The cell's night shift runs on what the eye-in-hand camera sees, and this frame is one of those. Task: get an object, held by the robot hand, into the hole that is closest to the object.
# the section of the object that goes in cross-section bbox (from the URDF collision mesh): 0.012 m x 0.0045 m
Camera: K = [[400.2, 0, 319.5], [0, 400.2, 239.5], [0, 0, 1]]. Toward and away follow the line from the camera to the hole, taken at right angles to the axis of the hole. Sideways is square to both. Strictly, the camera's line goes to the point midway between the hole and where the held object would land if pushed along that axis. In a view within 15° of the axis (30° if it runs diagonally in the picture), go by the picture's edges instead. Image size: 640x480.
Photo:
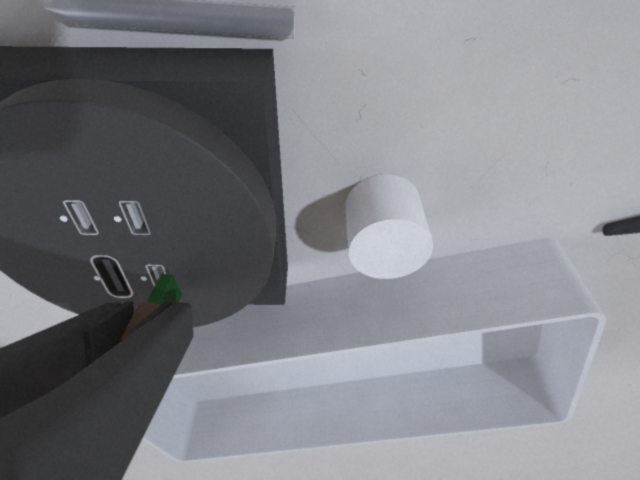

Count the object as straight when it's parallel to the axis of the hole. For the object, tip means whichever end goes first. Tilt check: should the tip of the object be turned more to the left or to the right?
left
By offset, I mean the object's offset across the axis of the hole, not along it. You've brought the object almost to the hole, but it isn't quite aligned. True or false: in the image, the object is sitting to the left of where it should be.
False
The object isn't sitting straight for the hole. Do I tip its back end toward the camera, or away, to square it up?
Toward
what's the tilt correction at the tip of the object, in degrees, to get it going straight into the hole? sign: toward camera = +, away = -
-8°
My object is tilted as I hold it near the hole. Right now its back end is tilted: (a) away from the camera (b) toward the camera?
a
